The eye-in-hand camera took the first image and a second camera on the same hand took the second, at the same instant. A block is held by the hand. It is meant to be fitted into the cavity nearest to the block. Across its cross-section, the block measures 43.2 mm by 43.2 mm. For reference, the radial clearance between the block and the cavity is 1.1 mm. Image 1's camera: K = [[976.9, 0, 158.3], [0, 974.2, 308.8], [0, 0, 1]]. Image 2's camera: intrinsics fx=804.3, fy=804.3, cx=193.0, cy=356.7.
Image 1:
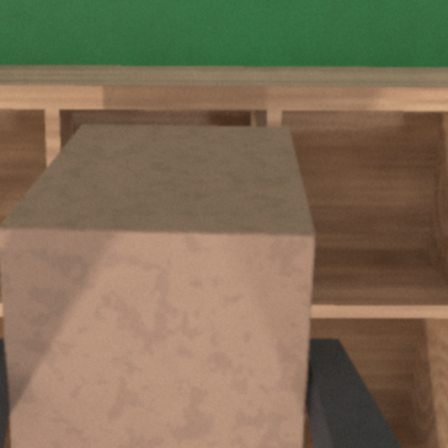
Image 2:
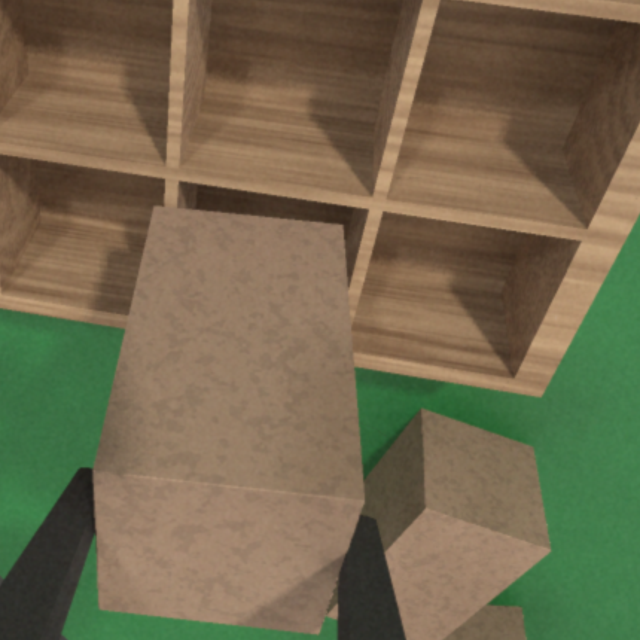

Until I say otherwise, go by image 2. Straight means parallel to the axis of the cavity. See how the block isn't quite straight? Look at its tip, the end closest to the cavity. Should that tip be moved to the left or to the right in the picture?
Right
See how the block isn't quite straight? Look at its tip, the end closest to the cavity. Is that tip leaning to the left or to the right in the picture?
Left
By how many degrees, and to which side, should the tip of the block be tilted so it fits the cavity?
5° to the right
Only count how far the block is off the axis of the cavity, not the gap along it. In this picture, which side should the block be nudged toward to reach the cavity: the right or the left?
It should be nudged toward the right.
